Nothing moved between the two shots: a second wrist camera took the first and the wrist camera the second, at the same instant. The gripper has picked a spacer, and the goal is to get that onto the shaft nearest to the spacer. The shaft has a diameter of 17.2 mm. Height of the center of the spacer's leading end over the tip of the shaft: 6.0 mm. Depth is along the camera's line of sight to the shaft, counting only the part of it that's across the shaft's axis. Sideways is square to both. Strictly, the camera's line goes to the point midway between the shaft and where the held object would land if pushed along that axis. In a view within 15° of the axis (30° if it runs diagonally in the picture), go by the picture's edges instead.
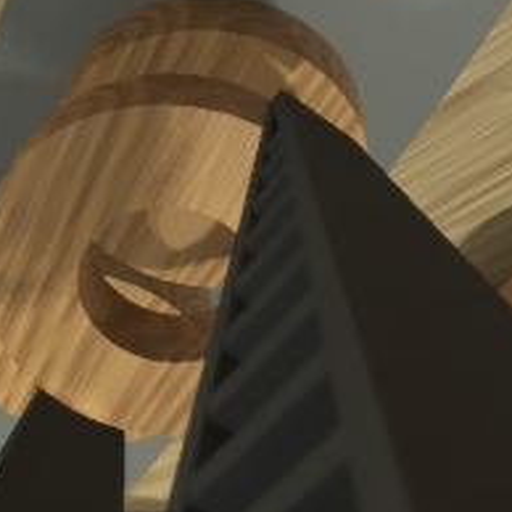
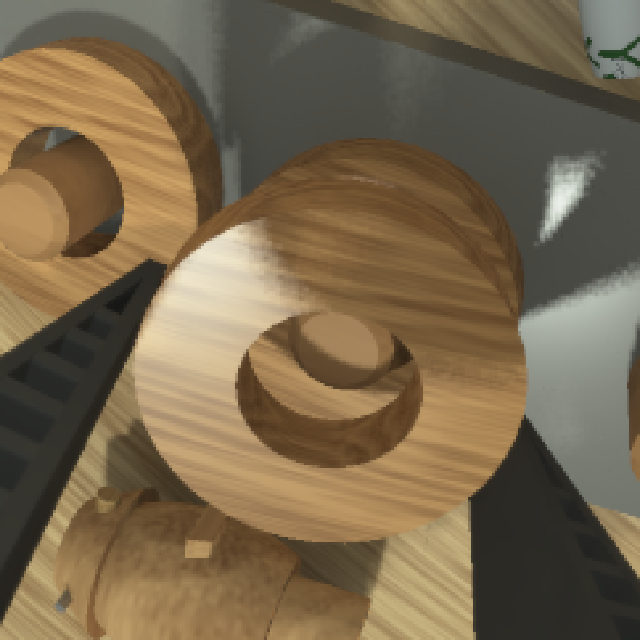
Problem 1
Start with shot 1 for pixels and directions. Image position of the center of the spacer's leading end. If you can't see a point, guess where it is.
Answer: (175, 243)
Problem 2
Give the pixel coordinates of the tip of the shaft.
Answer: (200, 227)
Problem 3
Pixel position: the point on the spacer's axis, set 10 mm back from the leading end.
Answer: (171, 277)
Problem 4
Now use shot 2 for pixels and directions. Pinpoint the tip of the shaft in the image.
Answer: (337, 349)
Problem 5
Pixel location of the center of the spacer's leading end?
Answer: (333, 349)
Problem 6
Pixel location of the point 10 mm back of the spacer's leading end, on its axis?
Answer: (330, 382)
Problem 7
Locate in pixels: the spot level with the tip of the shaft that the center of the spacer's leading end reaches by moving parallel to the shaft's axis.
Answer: (343, 331)
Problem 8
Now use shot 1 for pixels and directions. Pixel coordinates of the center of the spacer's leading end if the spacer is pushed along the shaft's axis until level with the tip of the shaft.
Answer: (179, 218)
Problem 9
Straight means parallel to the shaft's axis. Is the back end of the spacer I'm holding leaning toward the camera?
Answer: Yes.
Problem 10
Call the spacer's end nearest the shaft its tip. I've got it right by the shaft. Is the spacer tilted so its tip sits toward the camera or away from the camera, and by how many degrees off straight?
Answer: Tip away from the camera, 13°
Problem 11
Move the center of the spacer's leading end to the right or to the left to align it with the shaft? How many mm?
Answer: 3.4 mm right
